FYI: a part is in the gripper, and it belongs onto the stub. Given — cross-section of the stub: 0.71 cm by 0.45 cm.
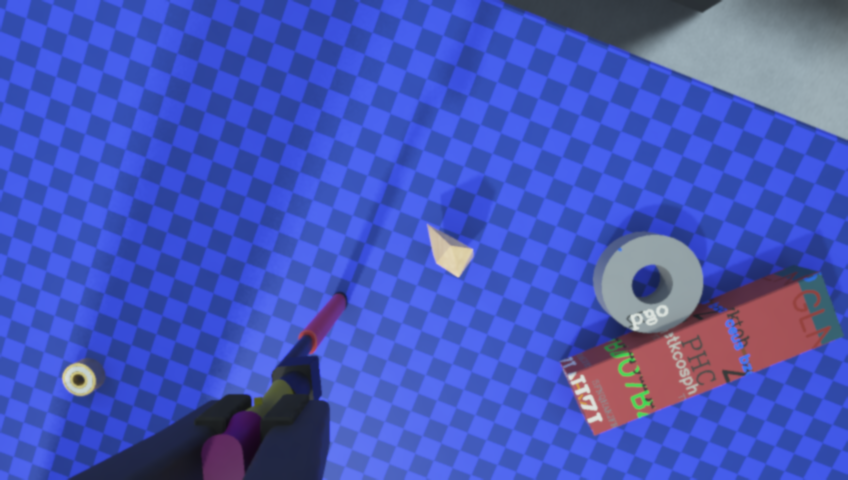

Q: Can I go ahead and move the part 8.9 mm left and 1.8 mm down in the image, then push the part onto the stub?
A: No. Tilt the part's tail end 8° down in the image, pivoting on its leading end. Roll it 5° clockwise, as seen from its tail end. Then make that move, and slide it straight on.
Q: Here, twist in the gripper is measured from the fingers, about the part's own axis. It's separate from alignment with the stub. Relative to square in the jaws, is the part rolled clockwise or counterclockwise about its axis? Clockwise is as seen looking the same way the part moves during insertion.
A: counterclockwise
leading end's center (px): [304, 376]
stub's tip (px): [277, 380]
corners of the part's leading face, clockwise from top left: [286, 357], [318, 354], [322, 396], [289, 399]
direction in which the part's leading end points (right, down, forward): [0.00, 0.00, 1.00]
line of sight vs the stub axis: 29°
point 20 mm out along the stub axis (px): [253, 410]
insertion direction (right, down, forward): [0.03, -0.13, 0.99]
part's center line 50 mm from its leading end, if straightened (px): [239, 472]
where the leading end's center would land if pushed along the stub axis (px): [305, 375]
